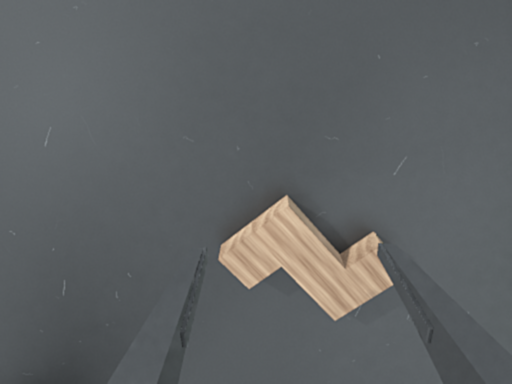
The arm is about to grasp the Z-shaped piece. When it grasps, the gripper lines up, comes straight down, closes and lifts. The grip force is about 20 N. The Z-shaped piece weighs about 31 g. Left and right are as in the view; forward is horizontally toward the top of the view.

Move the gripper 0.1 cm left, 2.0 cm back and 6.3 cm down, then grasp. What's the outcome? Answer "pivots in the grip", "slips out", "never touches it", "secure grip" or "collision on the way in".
slips out
